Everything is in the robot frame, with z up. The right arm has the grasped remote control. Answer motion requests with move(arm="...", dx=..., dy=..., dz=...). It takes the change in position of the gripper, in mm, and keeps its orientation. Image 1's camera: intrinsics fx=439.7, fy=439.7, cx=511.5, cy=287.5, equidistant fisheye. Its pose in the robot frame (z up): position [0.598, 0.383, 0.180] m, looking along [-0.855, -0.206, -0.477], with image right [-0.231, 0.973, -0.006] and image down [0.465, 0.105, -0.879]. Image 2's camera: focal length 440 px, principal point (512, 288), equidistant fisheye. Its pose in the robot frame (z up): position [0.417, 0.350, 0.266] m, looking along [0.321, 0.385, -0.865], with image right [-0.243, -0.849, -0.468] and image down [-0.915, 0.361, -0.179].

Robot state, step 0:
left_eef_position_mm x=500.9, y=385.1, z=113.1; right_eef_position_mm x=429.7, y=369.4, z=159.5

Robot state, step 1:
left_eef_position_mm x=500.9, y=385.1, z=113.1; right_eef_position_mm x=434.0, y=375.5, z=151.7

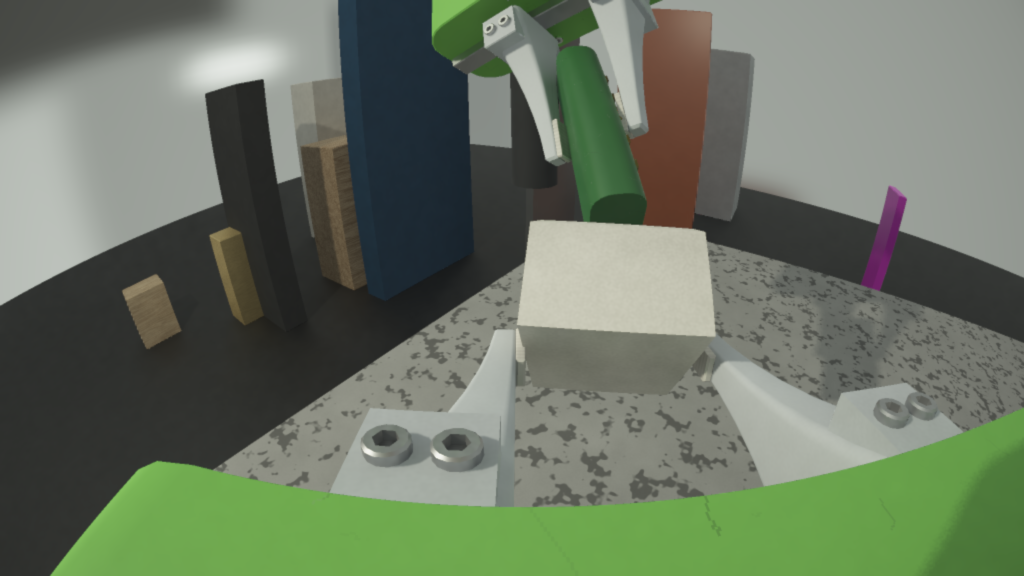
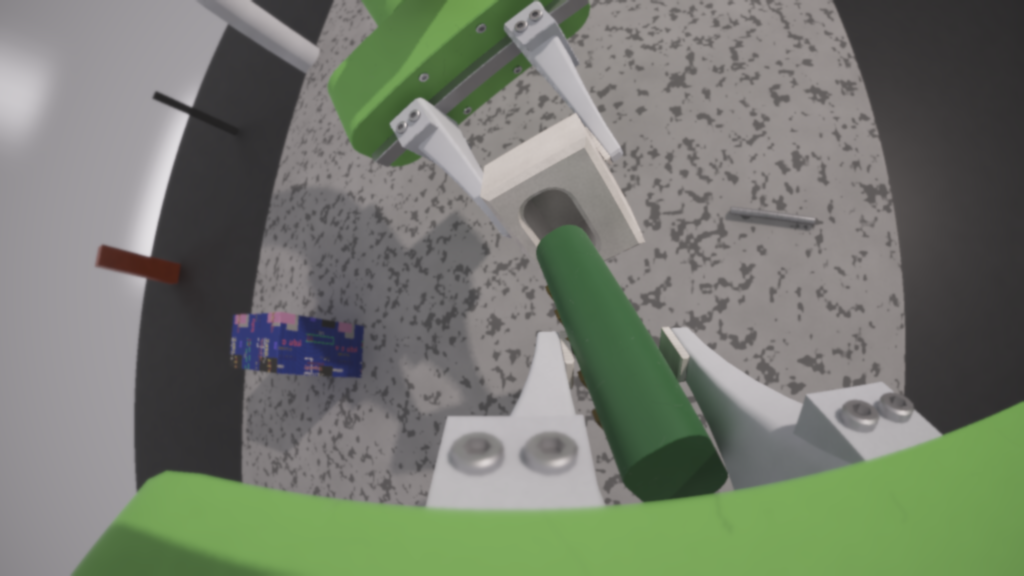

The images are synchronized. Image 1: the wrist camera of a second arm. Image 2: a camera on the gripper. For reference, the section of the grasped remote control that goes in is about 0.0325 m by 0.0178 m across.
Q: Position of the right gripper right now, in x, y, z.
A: x=434.0, y=375.5, z=151.7
